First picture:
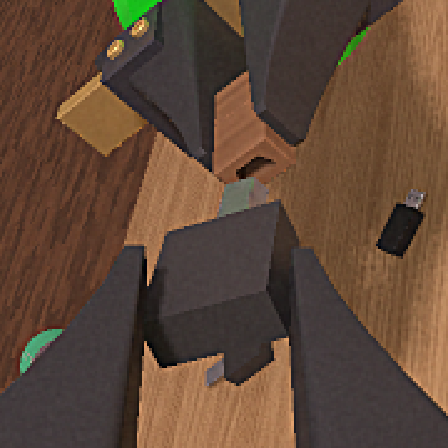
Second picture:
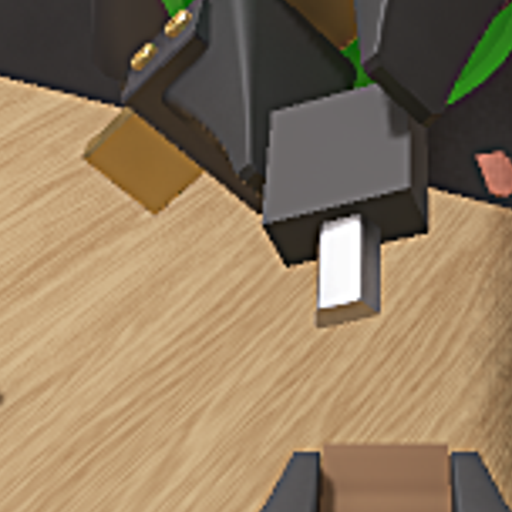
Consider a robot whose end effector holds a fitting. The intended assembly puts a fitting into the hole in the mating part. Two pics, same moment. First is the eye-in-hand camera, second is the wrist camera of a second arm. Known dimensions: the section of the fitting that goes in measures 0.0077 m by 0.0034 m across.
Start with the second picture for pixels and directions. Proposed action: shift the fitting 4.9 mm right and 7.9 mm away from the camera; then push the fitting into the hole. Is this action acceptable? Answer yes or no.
No. Tilt the fitting's tail end 10 degrees away from the camera, pivoting on its leading end. Turn it 19 degrees counterclockwise, as seen from its tail end. Then make that move, and slide it straight in.
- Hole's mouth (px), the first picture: (254, 169)
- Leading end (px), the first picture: (243, 188)
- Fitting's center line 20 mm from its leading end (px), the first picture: (226, 263)
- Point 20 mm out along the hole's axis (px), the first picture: (255, 247)
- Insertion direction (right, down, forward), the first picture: [0.01, -0.54, 0.84]
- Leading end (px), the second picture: (343, 313)
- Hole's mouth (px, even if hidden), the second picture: (385, 469)
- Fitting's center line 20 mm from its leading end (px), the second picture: (347, 191)
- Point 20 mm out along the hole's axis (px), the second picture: (386, 348)
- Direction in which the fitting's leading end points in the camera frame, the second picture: [0.00, 0.71, -0.71]
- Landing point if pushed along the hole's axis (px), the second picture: (339, 412)
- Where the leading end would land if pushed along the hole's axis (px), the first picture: (243, 128)
